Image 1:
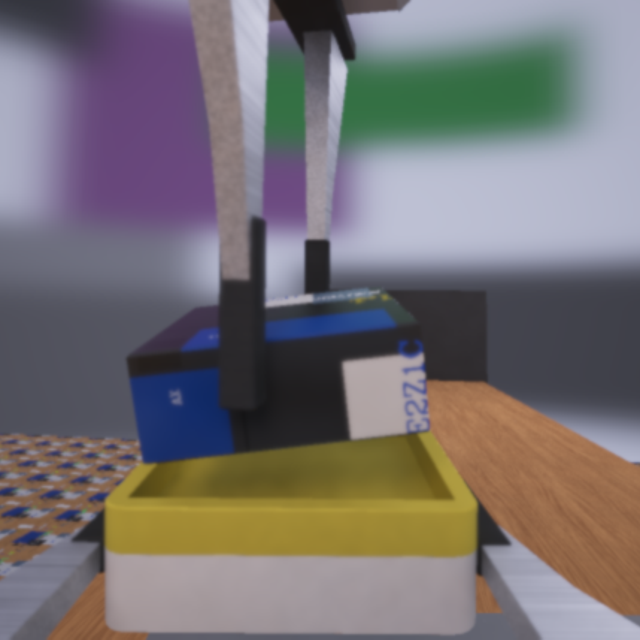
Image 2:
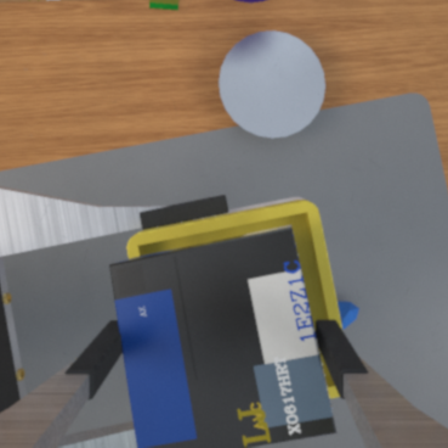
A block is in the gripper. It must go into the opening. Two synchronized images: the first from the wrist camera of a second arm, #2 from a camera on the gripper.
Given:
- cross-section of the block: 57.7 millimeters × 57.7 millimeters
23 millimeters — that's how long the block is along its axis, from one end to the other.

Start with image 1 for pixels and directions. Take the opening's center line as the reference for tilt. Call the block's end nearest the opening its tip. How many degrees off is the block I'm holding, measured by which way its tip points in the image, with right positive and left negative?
7°
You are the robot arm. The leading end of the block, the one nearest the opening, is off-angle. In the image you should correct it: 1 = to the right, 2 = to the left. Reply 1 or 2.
2
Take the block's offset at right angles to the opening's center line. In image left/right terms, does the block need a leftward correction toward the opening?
No
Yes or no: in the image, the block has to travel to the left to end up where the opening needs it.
No
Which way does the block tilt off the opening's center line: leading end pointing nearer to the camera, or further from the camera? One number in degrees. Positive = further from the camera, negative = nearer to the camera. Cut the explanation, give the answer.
5
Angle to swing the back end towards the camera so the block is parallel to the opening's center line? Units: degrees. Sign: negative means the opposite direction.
-5
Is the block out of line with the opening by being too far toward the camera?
Yes
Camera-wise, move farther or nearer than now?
Farther
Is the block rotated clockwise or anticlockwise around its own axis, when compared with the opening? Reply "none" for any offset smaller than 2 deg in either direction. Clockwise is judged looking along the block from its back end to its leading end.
none
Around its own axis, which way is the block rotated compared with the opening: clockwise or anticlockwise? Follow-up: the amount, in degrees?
1 deg anticlockwise
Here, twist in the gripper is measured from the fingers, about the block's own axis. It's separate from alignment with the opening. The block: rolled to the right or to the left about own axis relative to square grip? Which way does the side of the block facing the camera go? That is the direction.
Right
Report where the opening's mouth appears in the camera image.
[299, 444]
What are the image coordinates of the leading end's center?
[293, 400]
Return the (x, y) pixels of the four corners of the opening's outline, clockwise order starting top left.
[204, 409], [405, 411], [455, 500], [127, 497]
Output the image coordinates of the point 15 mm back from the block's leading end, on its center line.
[286, 343]
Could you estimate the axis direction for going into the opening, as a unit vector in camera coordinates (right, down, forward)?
[-0.01, 1.00, 0.02]
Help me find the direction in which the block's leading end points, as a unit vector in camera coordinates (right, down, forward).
[0.11, 0.99, 0.11]
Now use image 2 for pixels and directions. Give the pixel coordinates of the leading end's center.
[227, 324]
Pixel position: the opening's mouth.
[239, 314]
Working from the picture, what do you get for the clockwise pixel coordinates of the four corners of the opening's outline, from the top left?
[137, 245], [307, 212], [341, 384], [170, 419]
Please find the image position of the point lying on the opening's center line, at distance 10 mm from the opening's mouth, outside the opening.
[239, 324]
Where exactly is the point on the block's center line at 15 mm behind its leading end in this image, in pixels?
[220, 337]
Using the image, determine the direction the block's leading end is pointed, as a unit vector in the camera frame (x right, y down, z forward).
[0.11, 0.13, 0.98]
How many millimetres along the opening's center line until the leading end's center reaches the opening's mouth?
12.4 mm
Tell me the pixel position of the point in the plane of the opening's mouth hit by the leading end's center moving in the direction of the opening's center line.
[229, 312]
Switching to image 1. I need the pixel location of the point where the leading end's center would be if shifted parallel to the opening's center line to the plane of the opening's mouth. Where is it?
[292, 448]
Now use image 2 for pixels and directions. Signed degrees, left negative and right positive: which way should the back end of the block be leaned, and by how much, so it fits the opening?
+7°
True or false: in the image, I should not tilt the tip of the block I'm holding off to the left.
False
